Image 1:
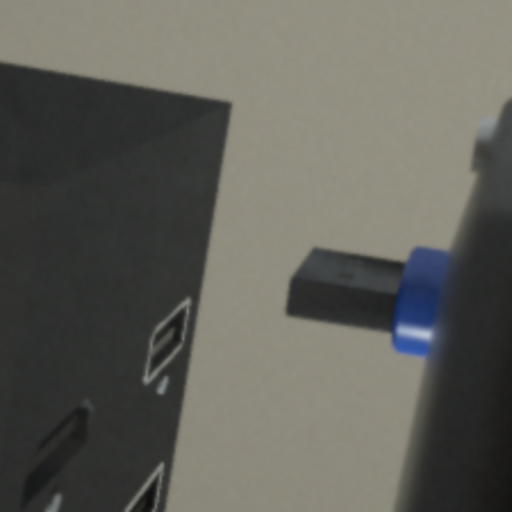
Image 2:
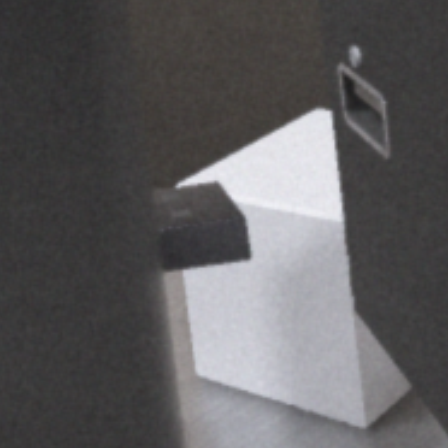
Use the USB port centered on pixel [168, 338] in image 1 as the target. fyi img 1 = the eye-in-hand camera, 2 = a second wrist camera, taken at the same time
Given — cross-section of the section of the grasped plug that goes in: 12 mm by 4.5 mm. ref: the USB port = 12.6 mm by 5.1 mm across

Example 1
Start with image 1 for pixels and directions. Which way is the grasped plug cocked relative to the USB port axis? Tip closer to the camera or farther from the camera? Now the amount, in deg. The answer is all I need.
0°
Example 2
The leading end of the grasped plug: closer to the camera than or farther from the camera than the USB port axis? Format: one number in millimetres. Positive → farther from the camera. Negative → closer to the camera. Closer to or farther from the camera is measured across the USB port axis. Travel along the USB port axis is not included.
-3.2
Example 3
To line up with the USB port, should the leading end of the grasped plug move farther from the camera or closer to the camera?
farther
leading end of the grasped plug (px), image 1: (299, 279)
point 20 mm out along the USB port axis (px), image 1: (338, 370)
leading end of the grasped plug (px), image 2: (235, 218)
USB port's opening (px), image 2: (363, 108)
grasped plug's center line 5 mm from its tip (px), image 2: (185, 225)
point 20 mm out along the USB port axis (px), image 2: (161, 135)
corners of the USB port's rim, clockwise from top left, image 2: (340, 68), (382, 101), (387, 153), (346, 115)
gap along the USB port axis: 13.8 mm
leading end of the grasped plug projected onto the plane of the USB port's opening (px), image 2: (373, 200)
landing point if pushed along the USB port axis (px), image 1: (181, 258)
